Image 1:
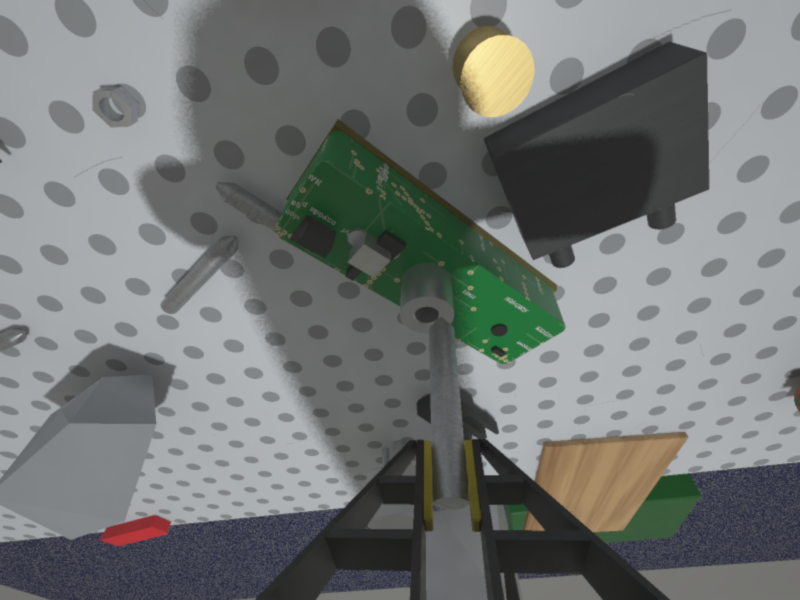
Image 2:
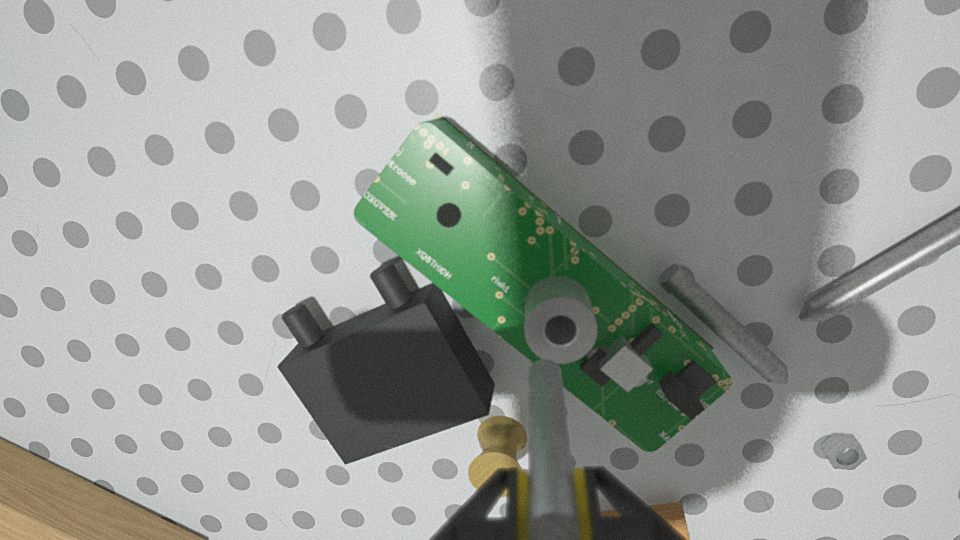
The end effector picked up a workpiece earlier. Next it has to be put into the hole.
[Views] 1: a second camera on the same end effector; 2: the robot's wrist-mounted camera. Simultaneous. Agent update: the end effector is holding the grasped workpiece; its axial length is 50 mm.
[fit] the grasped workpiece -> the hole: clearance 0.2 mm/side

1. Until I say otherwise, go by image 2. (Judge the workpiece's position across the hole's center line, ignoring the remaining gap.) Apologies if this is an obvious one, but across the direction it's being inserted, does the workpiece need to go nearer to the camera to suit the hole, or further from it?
nearer

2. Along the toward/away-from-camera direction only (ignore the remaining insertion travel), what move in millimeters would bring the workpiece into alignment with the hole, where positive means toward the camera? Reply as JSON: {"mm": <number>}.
{"mm": 5}

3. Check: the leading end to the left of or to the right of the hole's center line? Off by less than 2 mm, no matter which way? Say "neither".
Left

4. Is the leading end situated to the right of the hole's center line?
No
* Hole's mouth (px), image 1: (426, 315)
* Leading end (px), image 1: (440, 319)
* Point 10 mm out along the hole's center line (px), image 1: (427, 340)
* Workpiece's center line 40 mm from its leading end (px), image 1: (448, 456)
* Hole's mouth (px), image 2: (560, 331)
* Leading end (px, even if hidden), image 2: (544, 364)
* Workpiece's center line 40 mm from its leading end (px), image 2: (551, 486)
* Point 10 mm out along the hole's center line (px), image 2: (563, 350)
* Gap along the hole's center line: 6 mm
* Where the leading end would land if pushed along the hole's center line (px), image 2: (543, 351)
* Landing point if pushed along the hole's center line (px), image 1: (439, 303)
